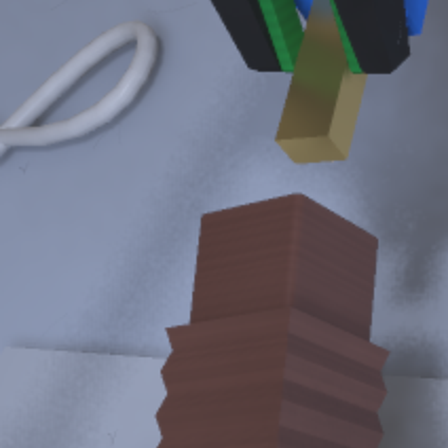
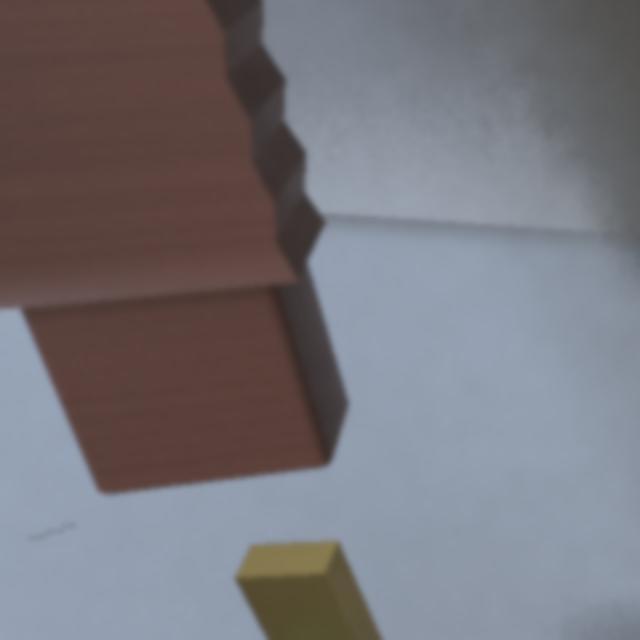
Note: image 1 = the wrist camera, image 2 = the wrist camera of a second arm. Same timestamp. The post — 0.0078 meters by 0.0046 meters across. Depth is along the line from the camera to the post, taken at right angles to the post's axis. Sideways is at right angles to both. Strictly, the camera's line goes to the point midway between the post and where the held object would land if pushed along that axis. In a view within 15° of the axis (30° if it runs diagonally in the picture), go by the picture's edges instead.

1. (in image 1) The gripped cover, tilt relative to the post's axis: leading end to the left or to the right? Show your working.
Leading end at [292, 226]
20 mm back along its center line: [277, 375]
If it were straight, that would be at [257, 362]
The difference has a component of 22.9 px to the right
At about 9.02 px/mm, that's 22.9 / 9.02 = 2.5 mm
Its back end leans asin(2.5 / 20) = 7° that way, so its leading end points to the left
Answer: Left

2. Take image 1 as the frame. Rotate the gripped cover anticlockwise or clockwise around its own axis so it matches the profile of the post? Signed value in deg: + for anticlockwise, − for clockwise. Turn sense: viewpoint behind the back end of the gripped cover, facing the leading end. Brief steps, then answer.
Across its leading end, its midline runs from [247, 202] to [332, 248]
Matched to the post, that would run from [256, 200] to [324, 249]
So it's rolled about 12° anticlockwise
Answer: -12

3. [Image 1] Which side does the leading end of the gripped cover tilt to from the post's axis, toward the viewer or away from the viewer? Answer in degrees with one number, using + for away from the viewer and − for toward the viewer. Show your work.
If it were straight, the gripped cover would be seen about 58° from end-on
It's seen about 67° from end-on
Its back end leans 67 - 58 = 9° away from the viewer, so its leading end points toward the viewer
Answer: -9
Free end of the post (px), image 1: [311, 150]
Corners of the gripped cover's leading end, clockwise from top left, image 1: [197, 213], [299, 190], [382, 239], [285, 257]
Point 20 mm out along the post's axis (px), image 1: [278, 277]
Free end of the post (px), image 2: [286, 558]
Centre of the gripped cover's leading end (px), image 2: [232, 447]
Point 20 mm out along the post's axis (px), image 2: [194, 367]
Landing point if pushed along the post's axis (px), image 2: [286, 558]
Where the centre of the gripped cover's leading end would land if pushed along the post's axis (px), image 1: [311, 150]

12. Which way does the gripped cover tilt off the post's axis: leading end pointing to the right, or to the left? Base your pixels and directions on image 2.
Left

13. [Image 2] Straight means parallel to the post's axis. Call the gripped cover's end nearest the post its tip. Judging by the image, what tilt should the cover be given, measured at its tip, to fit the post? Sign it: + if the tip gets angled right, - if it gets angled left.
6°
